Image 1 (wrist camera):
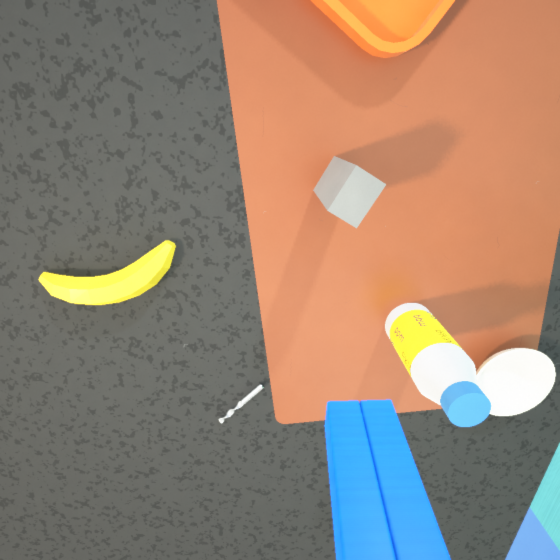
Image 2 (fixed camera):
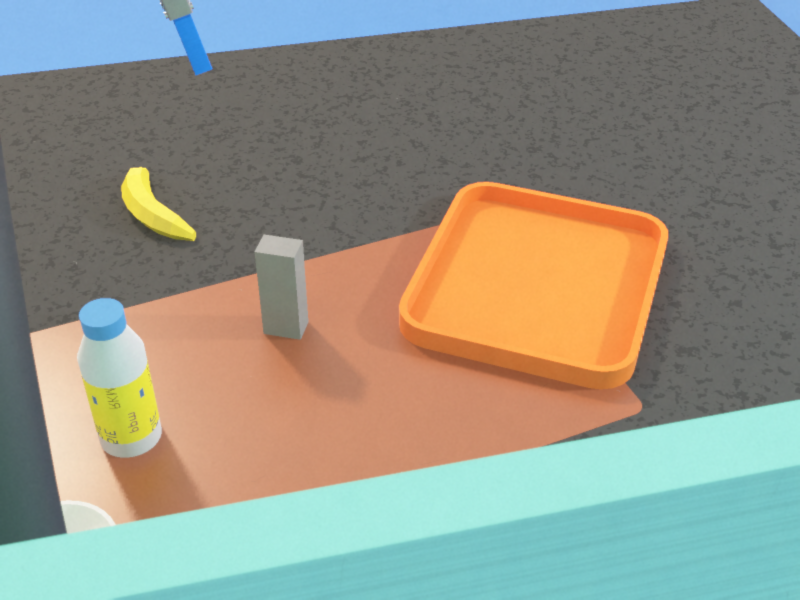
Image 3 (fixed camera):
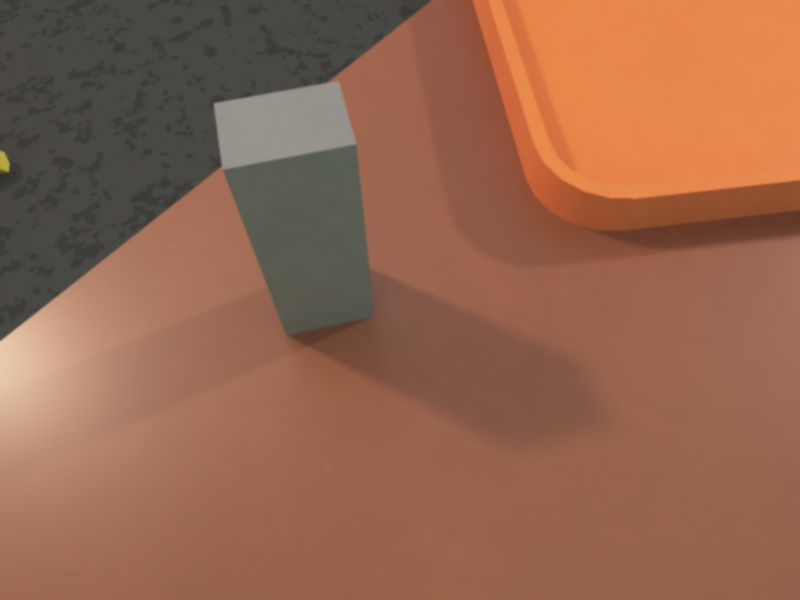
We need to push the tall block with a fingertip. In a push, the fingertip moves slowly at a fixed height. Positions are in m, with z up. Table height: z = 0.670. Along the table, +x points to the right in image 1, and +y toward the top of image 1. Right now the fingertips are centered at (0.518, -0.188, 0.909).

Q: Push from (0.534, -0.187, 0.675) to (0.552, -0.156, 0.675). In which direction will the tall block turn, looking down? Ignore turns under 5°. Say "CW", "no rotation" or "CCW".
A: CCW

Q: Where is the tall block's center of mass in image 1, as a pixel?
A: (344, 187)
